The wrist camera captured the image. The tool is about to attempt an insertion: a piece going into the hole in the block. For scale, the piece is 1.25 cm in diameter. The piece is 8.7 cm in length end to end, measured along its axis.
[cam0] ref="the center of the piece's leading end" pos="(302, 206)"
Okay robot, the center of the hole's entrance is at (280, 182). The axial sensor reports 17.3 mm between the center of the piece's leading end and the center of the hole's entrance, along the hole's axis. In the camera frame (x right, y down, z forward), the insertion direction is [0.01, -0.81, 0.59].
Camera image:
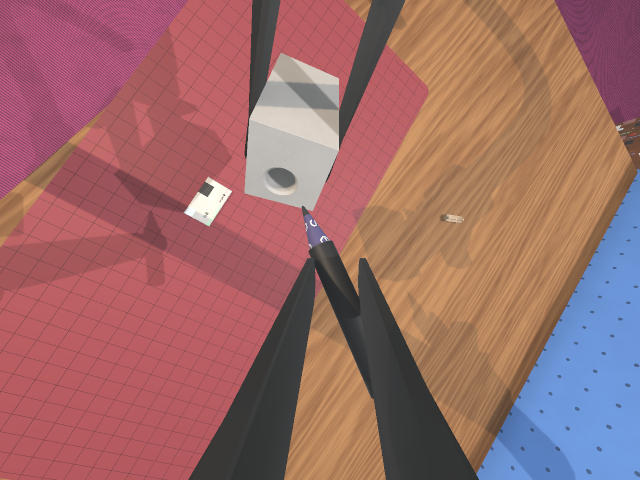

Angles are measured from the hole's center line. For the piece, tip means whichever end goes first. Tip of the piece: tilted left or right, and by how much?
Left by 30°
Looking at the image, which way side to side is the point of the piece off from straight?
Left
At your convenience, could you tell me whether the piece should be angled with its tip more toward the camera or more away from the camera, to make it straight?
Away
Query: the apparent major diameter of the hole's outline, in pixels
31
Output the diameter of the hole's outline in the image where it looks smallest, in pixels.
22
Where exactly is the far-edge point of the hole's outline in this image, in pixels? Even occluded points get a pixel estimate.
(279, 192)
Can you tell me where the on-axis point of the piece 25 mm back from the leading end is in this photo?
(323, 252)
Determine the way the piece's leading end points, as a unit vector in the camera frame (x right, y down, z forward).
[-0.41, -0.88, 0.24]
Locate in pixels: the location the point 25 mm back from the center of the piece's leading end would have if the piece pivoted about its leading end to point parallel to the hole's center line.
(297, 249)
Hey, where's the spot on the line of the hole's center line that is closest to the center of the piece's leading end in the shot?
(275, 205)
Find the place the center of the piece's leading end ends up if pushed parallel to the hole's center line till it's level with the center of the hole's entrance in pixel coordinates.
(305, 183)
